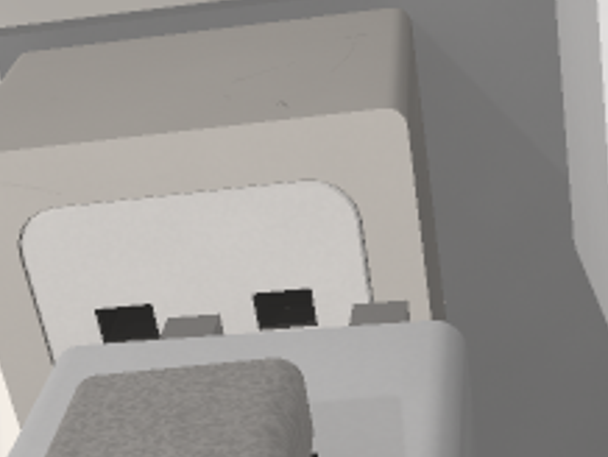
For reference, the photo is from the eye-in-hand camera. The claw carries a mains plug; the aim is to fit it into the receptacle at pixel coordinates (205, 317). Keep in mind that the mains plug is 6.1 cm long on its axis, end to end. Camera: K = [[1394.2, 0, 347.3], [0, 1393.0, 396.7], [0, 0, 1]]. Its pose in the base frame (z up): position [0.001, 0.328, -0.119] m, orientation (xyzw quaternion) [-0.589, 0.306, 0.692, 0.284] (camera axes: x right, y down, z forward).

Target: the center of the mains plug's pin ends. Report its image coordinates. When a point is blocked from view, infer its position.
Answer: x=289, y=321
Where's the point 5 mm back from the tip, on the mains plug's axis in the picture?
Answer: x=283, y=344
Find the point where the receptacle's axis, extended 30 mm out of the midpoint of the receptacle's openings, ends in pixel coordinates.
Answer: x=171, y=443
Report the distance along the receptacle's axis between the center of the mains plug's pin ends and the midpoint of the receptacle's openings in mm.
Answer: 24.4 mm
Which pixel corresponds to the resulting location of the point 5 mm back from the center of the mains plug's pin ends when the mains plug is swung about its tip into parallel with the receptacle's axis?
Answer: x=285, y=343
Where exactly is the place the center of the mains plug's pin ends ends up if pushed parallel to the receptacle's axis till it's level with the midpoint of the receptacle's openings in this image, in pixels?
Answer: x=305, y=228
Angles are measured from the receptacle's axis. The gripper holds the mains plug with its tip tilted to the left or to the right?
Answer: The tip is tilted to the right.
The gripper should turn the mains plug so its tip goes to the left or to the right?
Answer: So the tip goes to the left.
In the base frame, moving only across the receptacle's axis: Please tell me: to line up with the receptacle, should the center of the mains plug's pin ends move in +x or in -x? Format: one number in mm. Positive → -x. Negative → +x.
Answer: 11.7
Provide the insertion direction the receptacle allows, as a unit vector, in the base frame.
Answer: [-0.13, 0.99, 0.00]
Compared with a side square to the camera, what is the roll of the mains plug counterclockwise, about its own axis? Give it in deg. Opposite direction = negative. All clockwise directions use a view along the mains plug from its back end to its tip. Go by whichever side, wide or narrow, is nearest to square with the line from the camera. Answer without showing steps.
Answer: 22
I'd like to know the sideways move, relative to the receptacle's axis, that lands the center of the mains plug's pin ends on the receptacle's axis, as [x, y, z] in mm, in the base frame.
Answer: [-11.7, -1.6, 15.7]
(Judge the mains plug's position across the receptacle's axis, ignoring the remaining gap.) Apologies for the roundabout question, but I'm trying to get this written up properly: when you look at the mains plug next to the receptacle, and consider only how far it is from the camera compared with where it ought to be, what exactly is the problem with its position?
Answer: It's too close to the camera
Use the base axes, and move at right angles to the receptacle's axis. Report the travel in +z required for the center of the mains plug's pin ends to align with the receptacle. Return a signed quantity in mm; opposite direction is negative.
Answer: 15.7
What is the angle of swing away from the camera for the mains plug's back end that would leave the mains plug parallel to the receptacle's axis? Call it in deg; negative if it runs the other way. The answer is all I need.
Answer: -1
